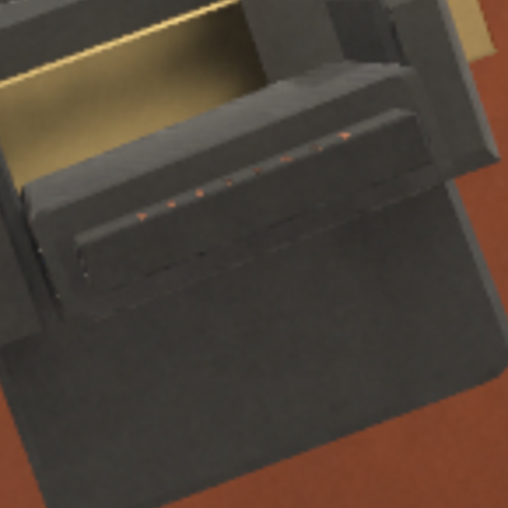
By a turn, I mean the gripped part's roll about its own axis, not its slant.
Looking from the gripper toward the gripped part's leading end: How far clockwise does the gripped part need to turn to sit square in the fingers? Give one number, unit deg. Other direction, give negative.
-2
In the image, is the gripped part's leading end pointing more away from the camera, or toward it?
toward
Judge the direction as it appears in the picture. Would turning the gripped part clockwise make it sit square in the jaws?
yes
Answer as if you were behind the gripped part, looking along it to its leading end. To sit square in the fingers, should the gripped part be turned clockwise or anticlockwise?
anticlockwise
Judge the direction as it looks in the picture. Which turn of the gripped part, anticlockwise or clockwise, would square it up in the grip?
clockwise
